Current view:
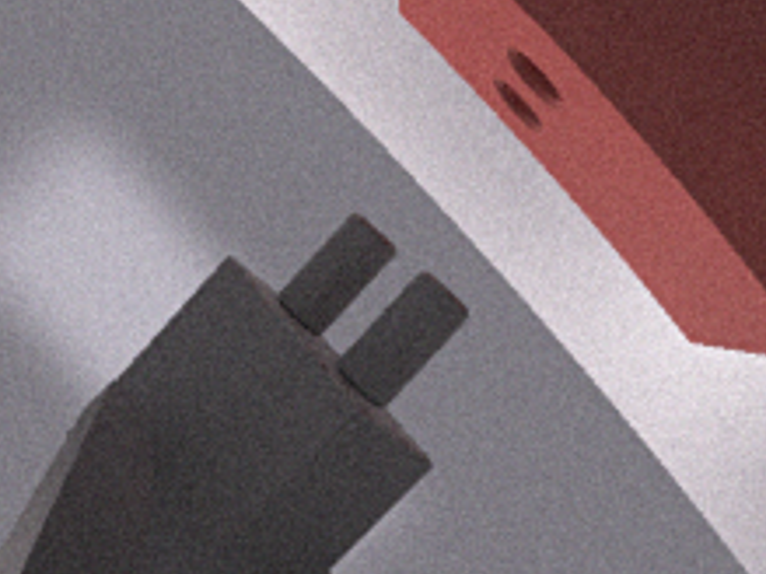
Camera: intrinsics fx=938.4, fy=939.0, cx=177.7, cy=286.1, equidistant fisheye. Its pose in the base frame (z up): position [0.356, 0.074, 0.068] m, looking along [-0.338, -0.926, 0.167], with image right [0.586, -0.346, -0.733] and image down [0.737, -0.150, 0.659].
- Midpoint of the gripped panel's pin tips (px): (410, 258)
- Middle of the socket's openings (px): (526, 93)
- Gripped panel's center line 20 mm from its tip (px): (300, 378)
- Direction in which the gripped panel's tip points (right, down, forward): [0.66, -0.74, -0.15]
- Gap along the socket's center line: 26.9 mm
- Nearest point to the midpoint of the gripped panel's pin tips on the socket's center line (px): (379, 226)
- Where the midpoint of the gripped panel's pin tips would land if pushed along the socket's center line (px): (568, 114)

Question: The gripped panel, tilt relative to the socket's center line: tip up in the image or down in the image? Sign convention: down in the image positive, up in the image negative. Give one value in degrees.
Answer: -6

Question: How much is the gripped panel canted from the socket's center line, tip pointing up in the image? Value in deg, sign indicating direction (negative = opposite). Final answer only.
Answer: 6

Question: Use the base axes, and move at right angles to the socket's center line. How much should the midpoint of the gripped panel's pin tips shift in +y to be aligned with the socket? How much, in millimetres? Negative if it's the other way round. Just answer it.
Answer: -7.6

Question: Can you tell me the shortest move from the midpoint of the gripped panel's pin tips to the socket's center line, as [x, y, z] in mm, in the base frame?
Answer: [-7.6, -7.6, 0.0]

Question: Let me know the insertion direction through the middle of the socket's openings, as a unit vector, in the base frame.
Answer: [0.00, 0.00, -1.00]

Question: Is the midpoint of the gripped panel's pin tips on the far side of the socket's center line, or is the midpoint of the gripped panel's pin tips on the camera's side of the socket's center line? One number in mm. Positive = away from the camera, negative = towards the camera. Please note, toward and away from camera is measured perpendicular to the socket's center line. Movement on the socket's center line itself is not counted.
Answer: -9.1

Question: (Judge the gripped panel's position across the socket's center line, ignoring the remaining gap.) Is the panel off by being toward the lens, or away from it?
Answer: Toward the lens, 9.1 mm.

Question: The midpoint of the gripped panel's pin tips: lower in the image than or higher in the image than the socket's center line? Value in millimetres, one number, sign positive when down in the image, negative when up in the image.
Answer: 5.6

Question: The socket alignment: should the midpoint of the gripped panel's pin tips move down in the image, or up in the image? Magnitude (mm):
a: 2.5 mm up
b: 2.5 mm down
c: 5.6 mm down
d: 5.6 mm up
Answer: d

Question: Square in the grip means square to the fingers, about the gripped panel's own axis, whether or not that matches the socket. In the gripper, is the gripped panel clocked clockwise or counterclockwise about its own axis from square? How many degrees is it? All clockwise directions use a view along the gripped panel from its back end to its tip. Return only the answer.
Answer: 25 degrees clockwise

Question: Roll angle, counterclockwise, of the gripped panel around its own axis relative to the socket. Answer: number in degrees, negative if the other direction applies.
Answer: -43
